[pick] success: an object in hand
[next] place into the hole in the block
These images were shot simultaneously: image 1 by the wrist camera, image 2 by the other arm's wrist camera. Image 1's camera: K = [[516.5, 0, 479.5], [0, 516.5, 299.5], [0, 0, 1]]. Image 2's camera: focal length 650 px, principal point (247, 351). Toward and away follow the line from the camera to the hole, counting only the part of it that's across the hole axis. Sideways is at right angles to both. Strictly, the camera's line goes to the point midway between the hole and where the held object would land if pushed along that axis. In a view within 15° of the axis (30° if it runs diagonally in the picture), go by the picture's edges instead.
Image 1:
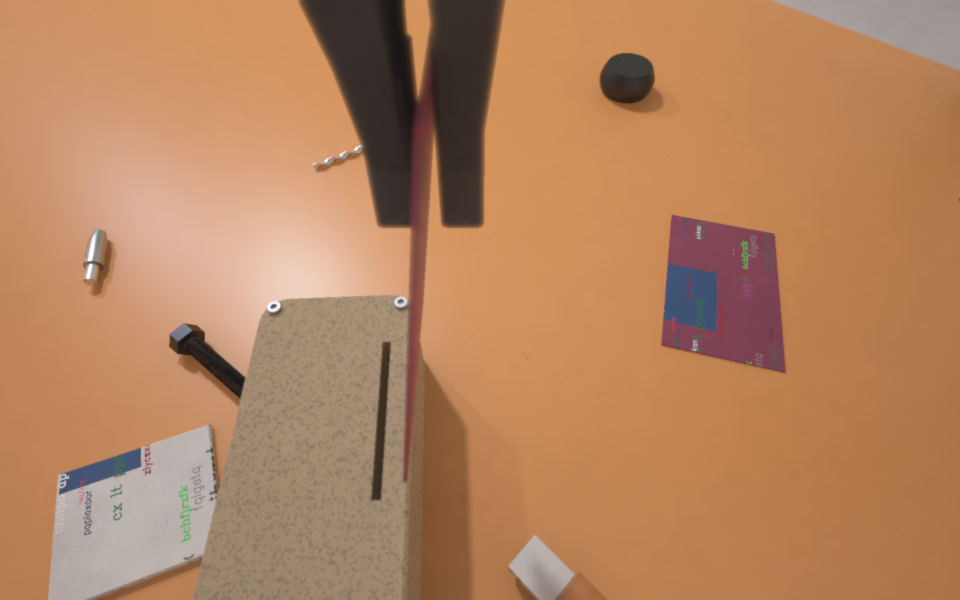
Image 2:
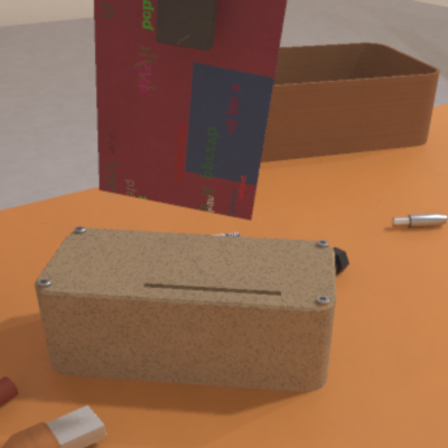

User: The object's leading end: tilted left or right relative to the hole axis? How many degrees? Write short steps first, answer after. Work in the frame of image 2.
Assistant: Leading end at (175, 205)
50 mm back along its center line: (184, 58)
If it were straight, that would be at (166, 50)
The difference has a component of 17.9 px right
At about 3.37 px/mm, that's 17.9 / 3.37 = 5.3 mm
Its tail end leans asin(5.3 / 50) = 6° that way, so its leading end points left
So: Left, 6°
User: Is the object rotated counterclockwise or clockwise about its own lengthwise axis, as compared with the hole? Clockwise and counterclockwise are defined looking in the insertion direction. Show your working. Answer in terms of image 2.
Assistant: Across its leading end, its midline runs from (103, 190) to (247, 219)
Matched to the hole, that would run from (102, 192) to (247, 217)
So it's rolled about 3° clockwise
So: Clockwise
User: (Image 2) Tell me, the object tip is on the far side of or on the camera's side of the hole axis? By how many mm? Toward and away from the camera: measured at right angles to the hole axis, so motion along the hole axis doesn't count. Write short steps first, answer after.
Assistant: Image 2: leading end at (175, 205), hole at (211, 289)
Image 1: leading end at (414, 381), hole at (381, 413)
Let g be the gap along the axis, d the offset away from image 2's camera, and s the offset to the right in image 2
s ≈ -12.5 mm
In image 2 it looks 29.3 mm out along the axis: 0.85 g + 0.52 d + 0.01 s = 29.3
In image 1 it looks 10.6 mm across the axis (right is positive): -0.97 d + 0.22 s = 10.6
Solving: g = 43.0 mm, d = -13.8 mm
So: Camera's side, 13.8 mm
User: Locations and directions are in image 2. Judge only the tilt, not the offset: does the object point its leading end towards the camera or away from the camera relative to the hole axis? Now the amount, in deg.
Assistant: Away, 9°
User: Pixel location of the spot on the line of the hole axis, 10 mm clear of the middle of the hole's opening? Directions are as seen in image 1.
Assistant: (377, 401)
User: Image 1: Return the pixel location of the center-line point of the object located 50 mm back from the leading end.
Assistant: (422, 231)
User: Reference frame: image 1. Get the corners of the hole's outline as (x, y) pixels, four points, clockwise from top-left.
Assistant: (382, 341), (391, 341), (381, 500), (370, 500)
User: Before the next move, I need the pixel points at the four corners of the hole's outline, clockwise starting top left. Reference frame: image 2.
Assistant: (144, 283), (281, 291), (280, 295), (142, 287)
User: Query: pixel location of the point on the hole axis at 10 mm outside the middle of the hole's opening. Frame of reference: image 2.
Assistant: (211, 267)
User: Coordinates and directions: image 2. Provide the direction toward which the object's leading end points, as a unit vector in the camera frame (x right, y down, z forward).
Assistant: [-0.13, 0.70, 0.70]
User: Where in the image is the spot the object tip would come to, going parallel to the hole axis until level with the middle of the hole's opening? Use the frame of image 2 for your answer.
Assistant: (180, 308)
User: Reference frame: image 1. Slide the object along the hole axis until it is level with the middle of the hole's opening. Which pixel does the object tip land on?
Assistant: (428, 440)
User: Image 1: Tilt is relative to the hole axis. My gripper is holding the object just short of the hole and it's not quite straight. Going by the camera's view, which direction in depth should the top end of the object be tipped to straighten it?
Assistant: Toward the camera
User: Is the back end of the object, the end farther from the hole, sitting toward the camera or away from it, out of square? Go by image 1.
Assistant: Away from it
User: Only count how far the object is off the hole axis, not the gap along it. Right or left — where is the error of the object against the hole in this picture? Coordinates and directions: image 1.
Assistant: Right
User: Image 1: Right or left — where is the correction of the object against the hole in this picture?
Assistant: Left
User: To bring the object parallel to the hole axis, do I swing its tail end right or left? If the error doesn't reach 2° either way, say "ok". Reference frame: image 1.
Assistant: Left
